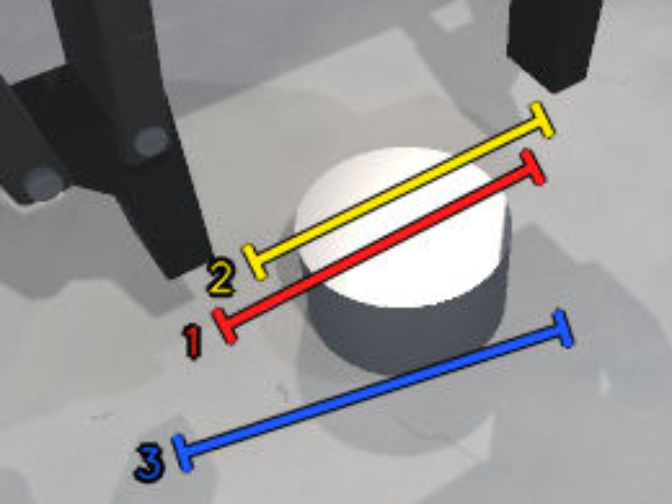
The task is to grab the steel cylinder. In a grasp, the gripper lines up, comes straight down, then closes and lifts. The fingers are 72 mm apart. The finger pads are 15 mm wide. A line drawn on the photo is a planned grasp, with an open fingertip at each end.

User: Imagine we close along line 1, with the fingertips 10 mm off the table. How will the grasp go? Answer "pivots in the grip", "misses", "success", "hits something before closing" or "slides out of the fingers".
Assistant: success
